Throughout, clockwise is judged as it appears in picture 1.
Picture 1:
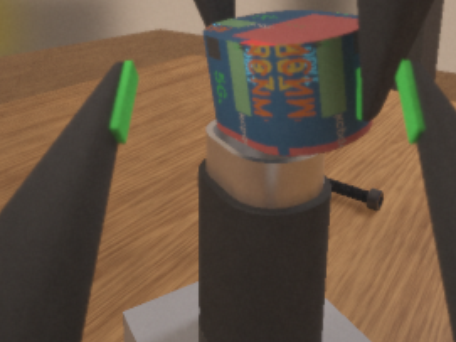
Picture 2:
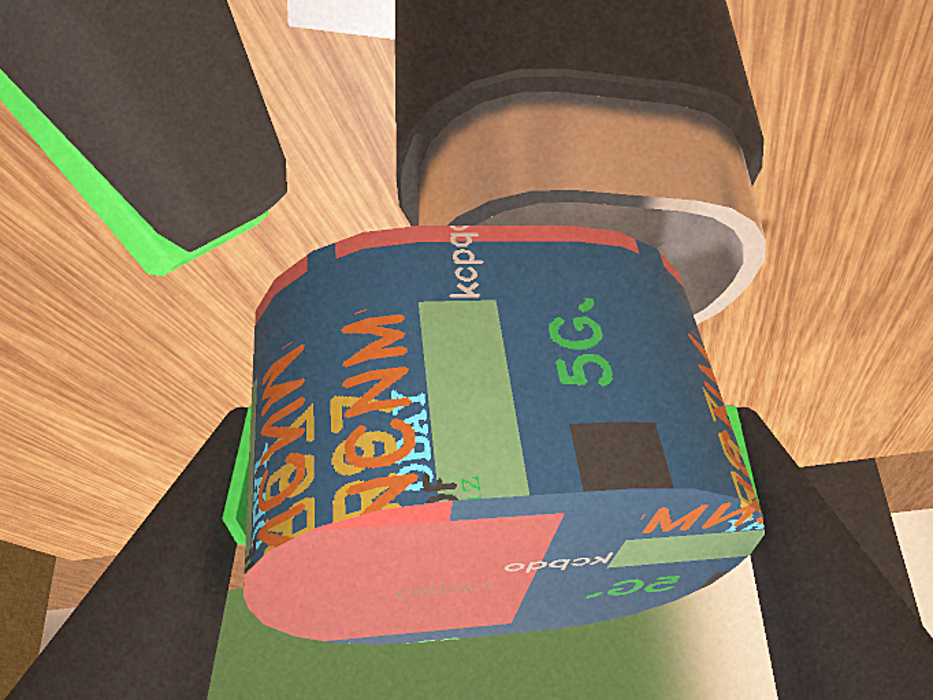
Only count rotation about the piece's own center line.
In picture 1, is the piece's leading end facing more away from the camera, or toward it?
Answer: away
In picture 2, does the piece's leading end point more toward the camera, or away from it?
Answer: away
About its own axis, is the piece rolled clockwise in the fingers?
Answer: yes
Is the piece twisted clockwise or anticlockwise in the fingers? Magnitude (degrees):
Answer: clockwise, 7°
